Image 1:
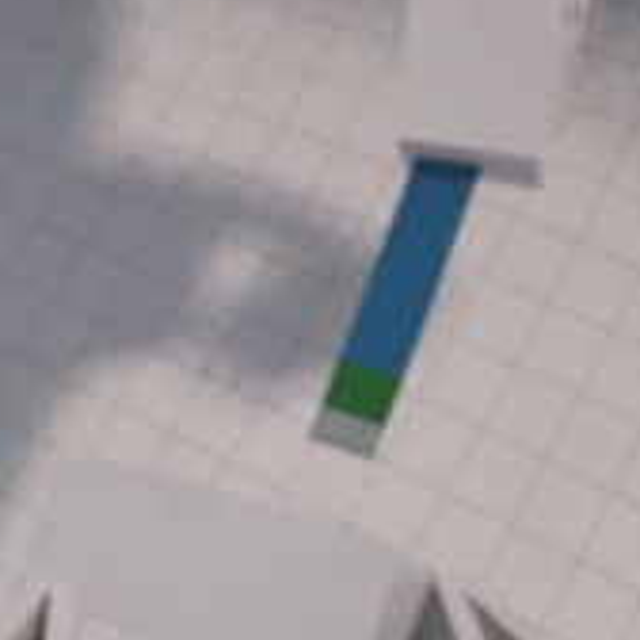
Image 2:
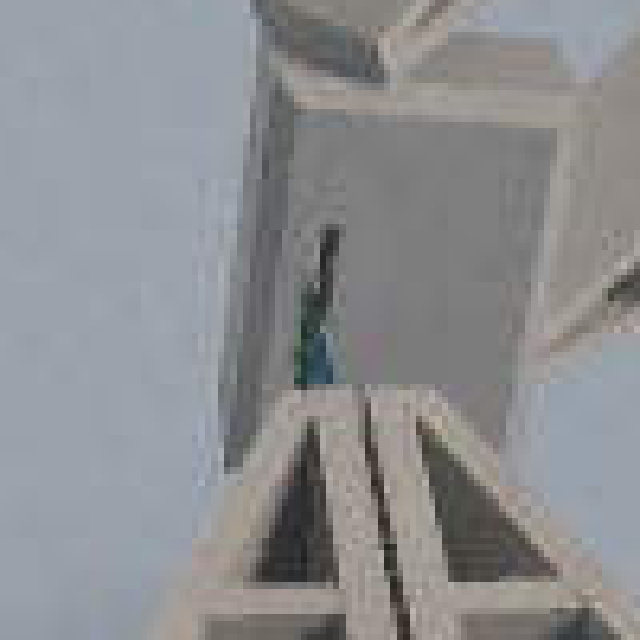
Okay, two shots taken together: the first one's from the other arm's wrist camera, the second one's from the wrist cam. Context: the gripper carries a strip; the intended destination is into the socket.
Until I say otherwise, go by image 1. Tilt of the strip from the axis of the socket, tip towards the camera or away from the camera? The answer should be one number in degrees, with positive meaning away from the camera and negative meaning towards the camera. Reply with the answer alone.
1
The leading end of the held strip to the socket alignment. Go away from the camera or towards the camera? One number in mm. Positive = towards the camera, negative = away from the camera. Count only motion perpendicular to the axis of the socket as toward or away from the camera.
2.5
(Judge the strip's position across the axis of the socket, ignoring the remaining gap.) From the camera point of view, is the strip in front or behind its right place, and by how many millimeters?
Behind, 2.5 mm
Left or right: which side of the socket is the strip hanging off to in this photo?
right
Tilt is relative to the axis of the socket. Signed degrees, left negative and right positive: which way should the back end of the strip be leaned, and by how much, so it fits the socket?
-4°
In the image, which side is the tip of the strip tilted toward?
Left
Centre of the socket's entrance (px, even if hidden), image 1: (293, 527)
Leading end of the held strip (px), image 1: (339, 450)
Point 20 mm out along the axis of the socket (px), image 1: (346, 355)
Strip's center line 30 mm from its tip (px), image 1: (430, 210)
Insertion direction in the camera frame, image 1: [-0.31, 0.95, -0.05]
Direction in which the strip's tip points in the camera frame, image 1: [-0.38, 0.93, -0.02]
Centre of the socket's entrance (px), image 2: (324, 279)
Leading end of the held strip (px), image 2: (299, 315)
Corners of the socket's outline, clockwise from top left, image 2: (324, 230), (337, 231), (324, 326), (311, 325)
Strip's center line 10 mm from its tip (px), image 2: (310, 366)
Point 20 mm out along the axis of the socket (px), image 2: (348, 395)
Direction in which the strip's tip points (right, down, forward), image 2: [-0.04, -0.35, 0.94]
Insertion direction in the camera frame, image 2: [-0.04, -0.43, 0.90]
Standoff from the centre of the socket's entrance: 10.0 mm
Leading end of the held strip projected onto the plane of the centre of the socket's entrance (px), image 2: (289, 260)
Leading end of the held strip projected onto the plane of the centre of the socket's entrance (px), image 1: (313, 535)
